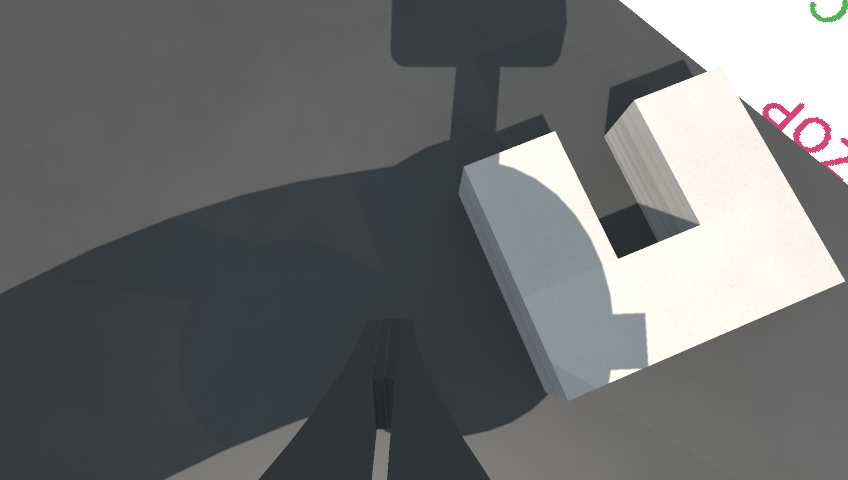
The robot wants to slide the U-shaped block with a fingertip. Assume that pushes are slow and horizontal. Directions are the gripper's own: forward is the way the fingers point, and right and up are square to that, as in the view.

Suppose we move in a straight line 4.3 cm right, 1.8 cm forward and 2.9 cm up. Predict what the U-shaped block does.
It slides, and turns clockwise by about 15° (seen from above).
